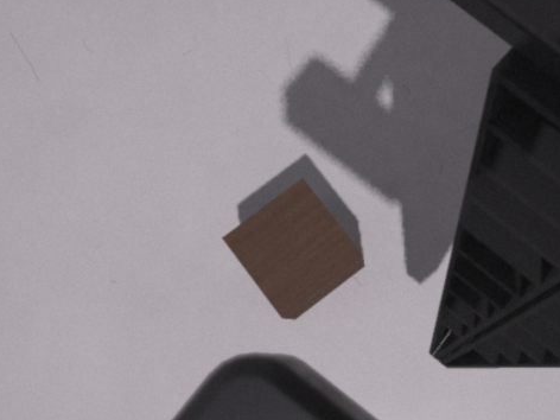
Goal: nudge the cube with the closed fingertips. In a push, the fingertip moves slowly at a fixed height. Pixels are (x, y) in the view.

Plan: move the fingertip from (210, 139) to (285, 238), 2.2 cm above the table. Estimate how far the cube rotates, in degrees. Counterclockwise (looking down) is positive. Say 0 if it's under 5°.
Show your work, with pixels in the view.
In the view, it goes mostly down.
The center of mass is at (298, 253).
The push's line passes through the center of mass.
Pushing down, through the center of mass, slides it with almost no turn.
Answer: 0
